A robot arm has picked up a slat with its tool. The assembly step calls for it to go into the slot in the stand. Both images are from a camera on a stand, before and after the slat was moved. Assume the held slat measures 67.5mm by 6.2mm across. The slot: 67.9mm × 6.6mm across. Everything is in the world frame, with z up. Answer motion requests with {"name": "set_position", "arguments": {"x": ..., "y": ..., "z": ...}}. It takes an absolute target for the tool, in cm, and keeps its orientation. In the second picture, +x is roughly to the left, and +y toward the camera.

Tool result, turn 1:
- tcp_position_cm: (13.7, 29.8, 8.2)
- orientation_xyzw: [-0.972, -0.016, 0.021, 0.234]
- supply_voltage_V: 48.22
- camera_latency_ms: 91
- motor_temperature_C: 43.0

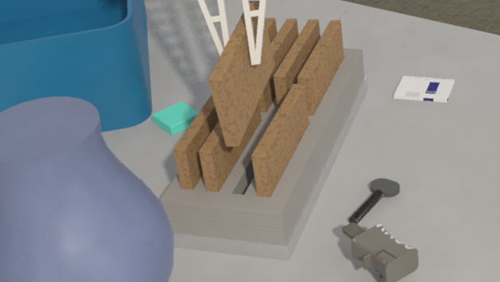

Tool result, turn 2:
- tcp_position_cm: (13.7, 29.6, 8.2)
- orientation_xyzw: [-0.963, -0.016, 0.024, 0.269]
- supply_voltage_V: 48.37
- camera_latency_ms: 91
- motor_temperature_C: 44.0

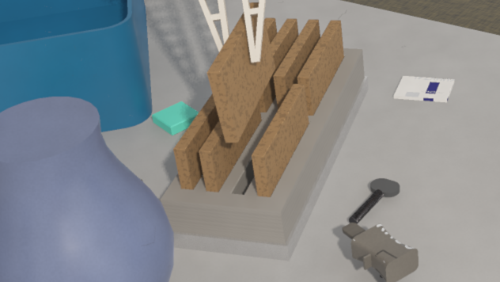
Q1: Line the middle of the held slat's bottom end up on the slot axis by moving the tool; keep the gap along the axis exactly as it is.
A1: {"name": "set_position", "arguments": {"x": 13.7, "y": 29.6, "z": 8.2}}

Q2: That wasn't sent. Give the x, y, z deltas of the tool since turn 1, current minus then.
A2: (0.0, -0.2, 0.0)

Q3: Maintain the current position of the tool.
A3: {"name": "set_position", "arguments": {"x": 13.7, "y": 29.6, "z": 8.2}}
